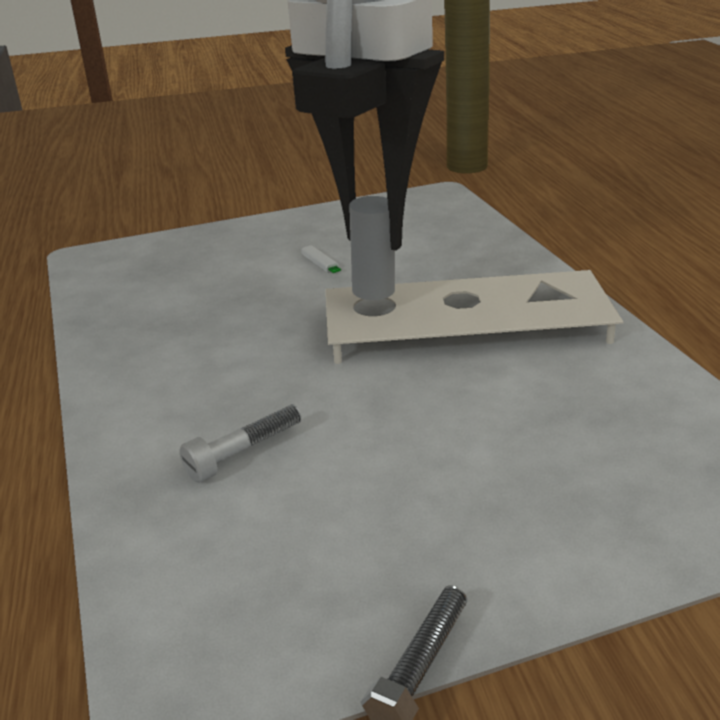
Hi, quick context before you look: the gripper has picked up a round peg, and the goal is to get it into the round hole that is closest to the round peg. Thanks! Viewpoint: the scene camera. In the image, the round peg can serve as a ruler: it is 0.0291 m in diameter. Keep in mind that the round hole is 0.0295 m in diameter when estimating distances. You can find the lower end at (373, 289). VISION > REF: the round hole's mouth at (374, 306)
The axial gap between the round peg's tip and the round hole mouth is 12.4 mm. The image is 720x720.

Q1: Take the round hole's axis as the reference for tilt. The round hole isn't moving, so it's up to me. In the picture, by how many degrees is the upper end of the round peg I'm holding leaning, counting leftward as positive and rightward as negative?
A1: -2°
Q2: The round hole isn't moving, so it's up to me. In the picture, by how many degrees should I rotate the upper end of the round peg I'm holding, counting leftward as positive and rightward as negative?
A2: 2°
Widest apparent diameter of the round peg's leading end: 43 px
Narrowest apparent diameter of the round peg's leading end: 20 px
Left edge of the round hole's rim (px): (352, 307)
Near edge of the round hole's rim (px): (374, 316)
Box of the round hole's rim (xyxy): [353, 296, 396, 316]
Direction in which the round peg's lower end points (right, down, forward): [0.02, 0.85, 0.53]
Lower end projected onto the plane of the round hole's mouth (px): (374, 305)
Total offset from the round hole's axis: 0 mm
